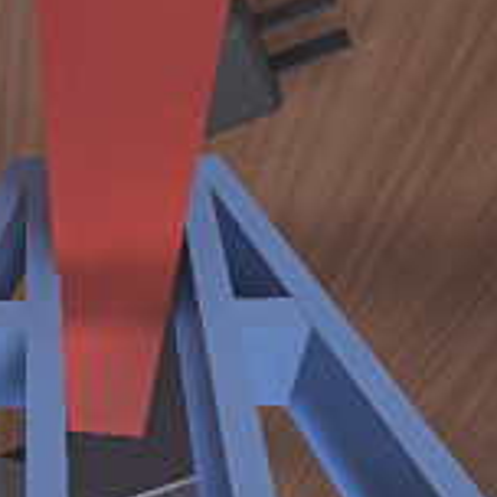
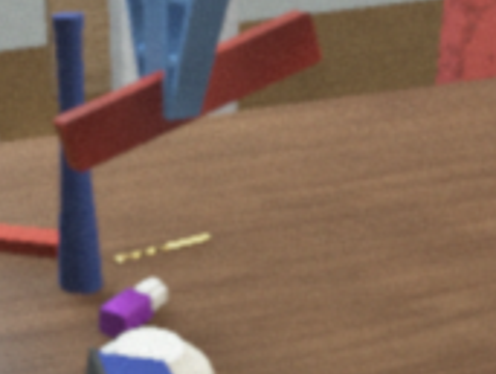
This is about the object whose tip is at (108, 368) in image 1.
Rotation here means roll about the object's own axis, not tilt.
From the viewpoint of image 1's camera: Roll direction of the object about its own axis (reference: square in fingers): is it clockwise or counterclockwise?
Clockwise
